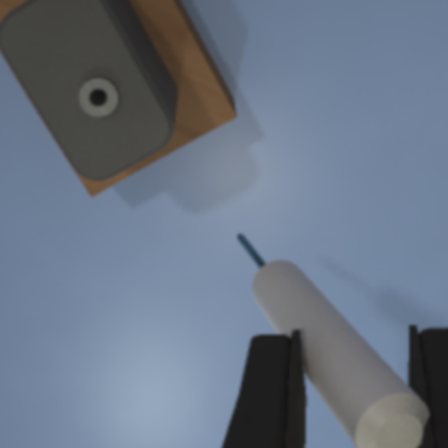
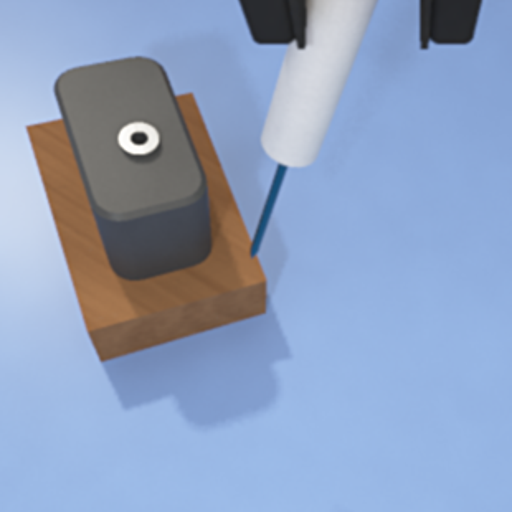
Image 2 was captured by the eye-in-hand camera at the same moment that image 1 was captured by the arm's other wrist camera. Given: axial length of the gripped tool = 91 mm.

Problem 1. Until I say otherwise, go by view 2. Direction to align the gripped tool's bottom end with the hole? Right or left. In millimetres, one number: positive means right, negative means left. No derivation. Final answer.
-21

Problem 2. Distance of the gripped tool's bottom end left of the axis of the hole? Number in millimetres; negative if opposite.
-21

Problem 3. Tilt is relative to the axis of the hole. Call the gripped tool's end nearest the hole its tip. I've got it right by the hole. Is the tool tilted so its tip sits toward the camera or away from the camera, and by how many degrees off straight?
Tip toward the camera, 5°

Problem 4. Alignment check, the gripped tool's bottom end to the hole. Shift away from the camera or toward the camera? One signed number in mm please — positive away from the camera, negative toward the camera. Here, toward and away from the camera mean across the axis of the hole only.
39

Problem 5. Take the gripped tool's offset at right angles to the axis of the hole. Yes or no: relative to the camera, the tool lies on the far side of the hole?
No

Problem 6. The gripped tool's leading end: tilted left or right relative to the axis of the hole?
left
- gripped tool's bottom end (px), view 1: (238, 234)
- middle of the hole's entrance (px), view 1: (98, 97)
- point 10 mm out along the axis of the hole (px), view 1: (92, 109)
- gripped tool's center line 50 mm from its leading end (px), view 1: (301, 315)
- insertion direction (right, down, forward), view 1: [-0.23, -0.45, 0.86]
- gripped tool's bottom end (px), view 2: (251, 257)
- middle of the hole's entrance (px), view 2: (139, 138)
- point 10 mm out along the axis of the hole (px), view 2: (133, 110)
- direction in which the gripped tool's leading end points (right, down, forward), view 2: [-0.34, 0.50, 0.79]
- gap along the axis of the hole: 8 mm
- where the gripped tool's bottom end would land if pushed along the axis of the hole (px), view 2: (251, 275)
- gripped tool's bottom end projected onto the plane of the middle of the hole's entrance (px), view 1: (236, 220)

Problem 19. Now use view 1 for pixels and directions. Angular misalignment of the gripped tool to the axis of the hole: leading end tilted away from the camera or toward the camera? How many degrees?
away, 9°

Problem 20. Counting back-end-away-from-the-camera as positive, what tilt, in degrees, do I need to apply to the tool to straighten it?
9 degrees
